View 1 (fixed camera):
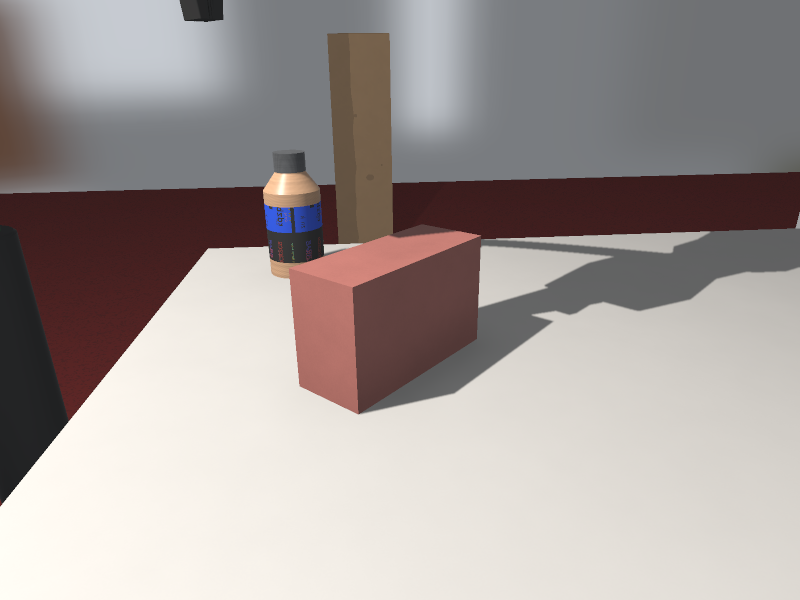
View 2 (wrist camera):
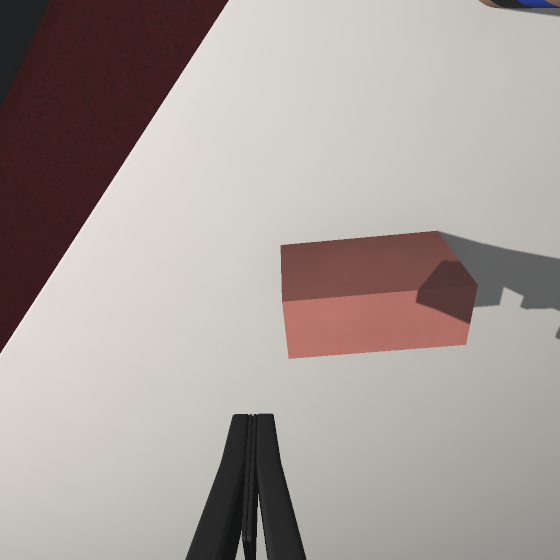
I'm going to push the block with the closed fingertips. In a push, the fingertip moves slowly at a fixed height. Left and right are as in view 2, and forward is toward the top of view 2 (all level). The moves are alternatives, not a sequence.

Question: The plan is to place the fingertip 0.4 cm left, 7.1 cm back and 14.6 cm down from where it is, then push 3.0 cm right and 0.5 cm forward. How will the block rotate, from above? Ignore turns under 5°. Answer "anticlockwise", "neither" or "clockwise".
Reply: neither

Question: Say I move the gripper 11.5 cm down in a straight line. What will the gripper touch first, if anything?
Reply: Nothing

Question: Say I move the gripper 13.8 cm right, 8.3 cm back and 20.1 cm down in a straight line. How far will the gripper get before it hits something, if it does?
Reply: About 16.0 cm

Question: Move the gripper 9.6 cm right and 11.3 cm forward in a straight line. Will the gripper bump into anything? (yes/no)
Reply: no

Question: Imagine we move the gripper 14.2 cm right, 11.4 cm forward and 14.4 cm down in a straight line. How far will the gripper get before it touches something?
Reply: About 21.1 cm

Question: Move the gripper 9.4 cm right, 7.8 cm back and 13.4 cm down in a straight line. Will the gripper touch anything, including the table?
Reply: Yes.
